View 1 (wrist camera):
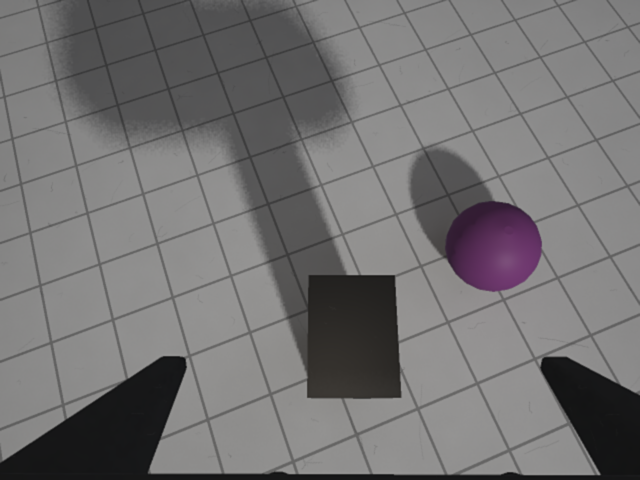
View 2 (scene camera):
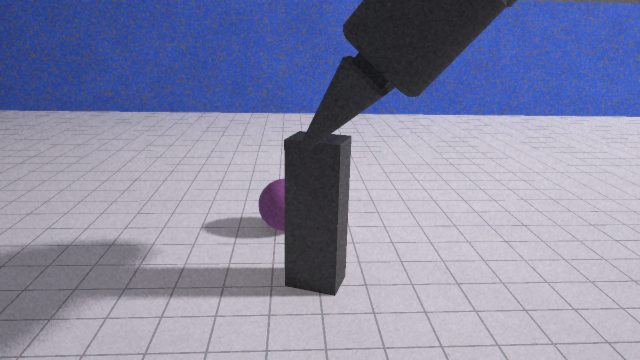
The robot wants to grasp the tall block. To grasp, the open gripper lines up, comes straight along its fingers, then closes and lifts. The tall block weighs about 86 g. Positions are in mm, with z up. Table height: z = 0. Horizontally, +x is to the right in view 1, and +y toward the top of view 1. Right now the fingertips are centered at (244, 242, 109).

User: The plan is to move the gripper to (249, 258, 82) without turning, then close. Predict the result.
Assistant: It's held firmly, and lifts cleanly.

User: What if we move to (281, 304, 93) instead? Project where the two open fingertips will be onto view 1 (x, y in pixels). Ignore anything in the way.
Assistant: (323, 185) and (600, 184)

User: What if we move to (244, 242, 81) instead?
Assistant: (209, 369) and (501, 369)

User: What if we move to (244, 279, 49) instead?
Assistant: (235, 283) and (463, 283)

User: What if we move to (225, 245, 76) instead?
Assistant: (158, 362) and (439, 362)

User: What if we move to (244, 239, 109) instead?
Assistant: (185, 377) and (543, 377)

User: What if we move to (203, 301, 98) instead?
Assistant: (91, 187) and (376, 186)

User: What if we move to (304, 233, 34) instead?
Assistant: (377, 399) and (608, 399)
